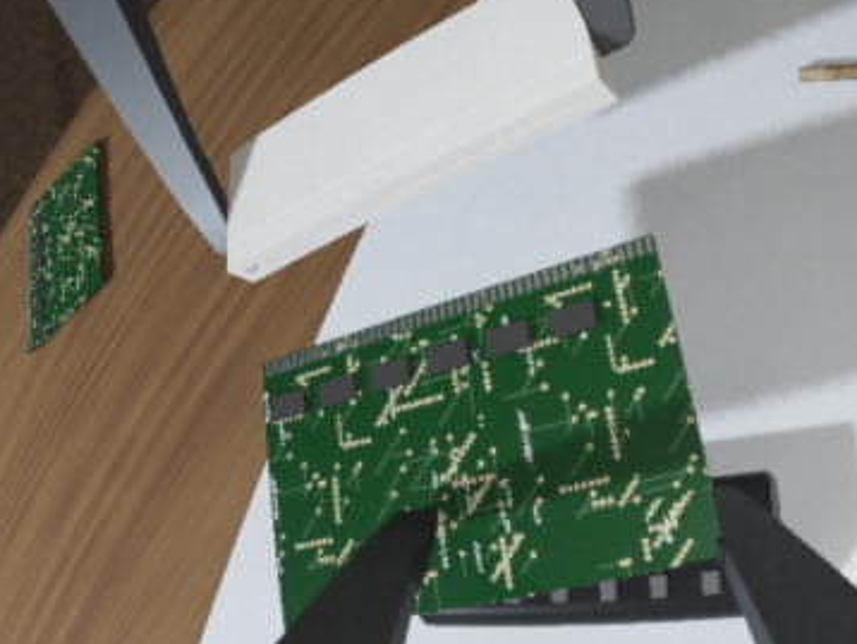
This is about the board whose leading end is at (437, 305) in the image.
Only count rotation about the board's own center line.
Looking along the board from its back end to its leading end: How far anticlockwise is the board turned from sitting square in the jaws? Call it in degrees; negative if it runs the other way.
+20

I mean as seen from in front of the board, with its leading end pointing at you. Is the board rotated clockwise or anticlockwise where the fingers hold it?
clockwise

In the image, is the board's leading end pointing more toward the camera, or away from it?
away

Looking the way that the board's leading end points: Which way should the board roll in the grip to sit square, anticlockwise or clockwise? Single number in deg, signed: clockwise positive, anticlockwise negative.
+20
